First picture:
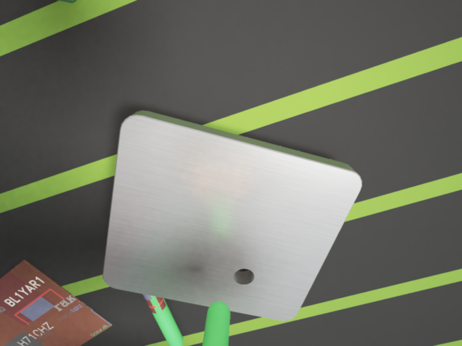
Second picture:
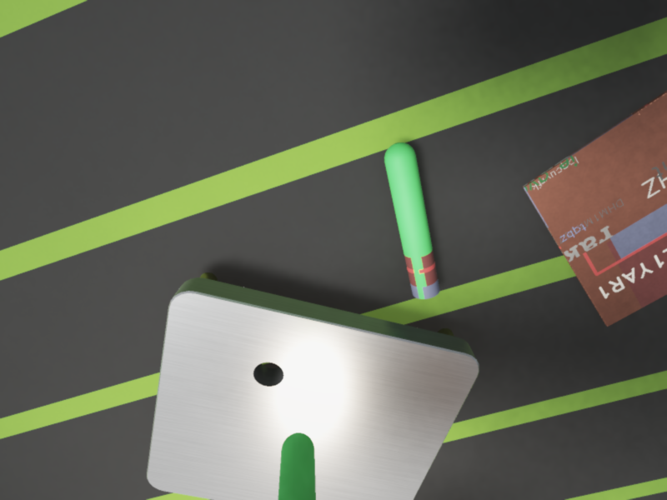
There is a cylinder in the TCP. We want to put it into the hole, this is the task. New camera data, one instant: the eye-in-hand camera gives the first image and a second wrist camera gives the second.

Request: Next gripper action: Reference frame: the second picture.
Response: Tilt the cylinder's rear end 3.3 degrees left, pivoting on its tip. Move the cylinder 10 mm left and 3 mm towards the camera. Then slide it straight in.
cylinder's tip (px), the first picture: (219,304)
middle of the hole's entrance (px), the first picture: (243,276)
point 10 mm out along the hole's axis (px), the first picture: (245,296)
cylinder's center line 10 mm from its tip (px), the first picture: (216,331)
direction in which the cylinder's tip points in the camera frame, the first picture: [0.05, -0.39, 0.92]
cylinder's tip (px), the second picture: (298,437)
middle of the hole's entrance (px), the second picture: (268,374)
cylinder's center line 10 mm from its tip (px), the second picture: (297,476)
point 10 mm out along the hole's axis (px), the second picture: (262,402)
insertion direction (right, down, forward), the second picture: [0.00, -0.40, 0.92]
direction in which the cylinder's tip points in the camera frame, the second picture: [-0.06, -0.39, 0.92]
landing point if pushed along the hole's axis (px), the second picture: (302,386)
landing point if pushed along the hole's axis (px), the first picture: (221,269)
